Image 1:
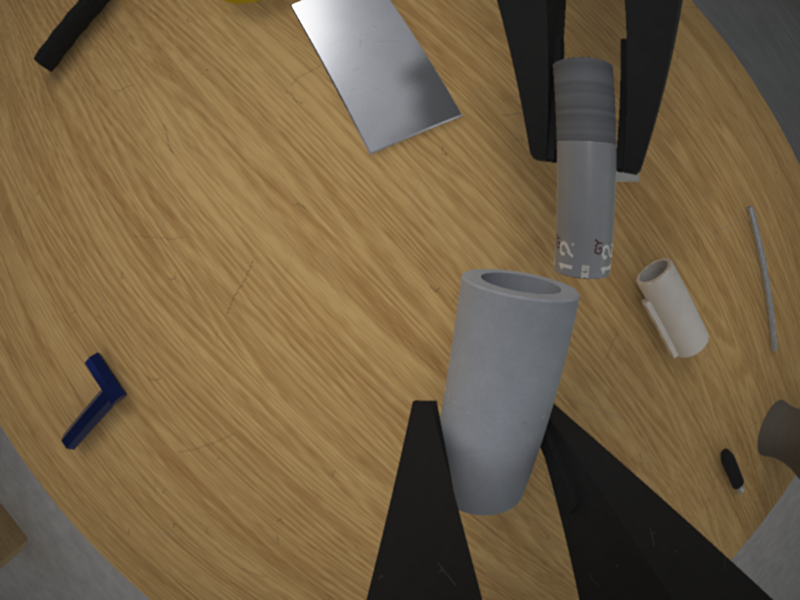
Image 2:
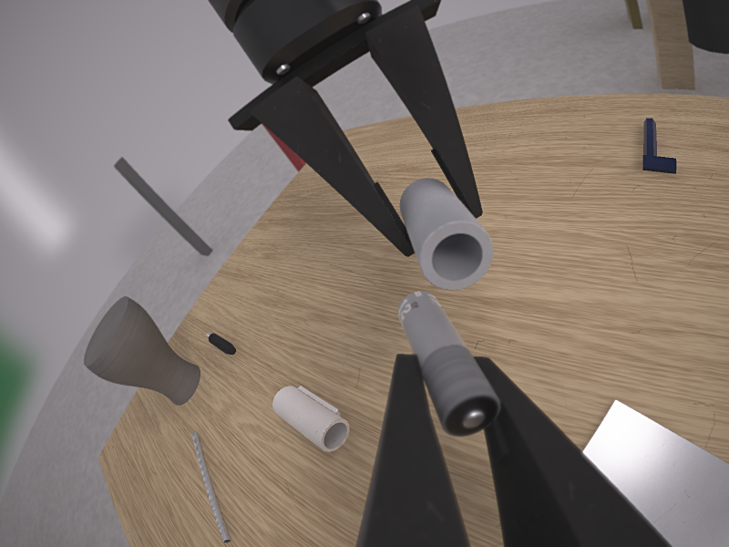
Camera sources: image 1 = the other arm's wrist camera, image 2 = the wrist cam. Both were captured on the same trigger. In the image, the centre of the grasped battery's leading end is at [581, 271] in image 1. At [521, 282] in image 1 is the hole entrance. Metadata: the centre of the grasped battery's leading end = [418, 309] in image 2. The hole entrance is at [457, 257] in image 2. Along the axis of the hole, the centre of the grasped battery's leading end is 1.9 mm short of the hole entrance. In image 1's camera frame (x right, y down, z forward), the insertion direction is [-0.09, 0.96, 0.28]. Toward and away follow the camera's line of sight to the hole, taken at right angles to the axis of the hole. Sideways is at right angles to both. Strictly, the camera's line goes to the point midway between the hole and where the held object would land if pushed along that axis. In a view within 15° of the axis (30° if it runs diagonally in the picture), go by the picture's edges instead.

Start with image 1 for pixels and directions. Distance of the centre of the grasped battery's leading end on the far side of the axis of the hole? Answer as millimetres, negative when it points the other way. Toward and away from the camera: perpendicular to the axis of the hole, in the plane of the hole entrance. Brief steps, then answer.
Image 1: tip at [581, 271], hole at [521, 282]
Image 2: tip at [418, 309], hole at [457, 257]
Let g be the gap along the axis, d the offset away from image 1's camera, and s the offset to the right in image 1
s ≈ 13.2 mm
In image 1 it looks 5.1 mm out along the axis: 0.98 g + 0.2 d - 0.02 s = 5.1
In image 2 it looks 8.7 mm out along the axis: 0.52 g + 0.75 d - 0.41 s = 8.7
Solving: g = 1.9 mm, d = 17.5 mm
=> 17.5
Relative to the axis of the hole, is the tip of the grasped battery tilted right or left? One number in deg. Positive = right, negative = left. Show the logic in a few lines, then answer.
Tip at [581, 271]
50 mm back along its center line: [582, 64]
If it were straight, that would be at [602, 72]
The difference has a component of 20.9 px left
At about 4.12 px/mm, that's 20.9 / 4.12 = 5.1 mm
Its back end leans asin(5.1 / 50) = 6° that way, so its tip points right
=> 6
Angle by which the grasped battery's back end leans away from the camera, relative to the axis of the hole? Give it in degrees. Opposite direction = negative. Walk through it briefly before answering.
If it were straight, the grasped battery would be seen about 82° from end-on
It's seen about 76° from end-on
Its back end leans 82 - 76 = 6° towards the camera, so its tip points away from the camera
=> -6
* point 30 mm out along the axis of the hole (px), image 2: [487, 312]
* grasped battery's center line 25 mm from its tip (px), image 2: [440, 353]
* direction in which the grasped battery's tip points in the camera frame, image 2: [-0.12, -0.40, 0.91]
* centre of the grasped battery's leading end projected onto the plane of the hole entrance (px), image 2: [417, 306]
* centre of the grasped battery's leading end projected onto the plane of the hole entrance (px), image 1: [580, 279]
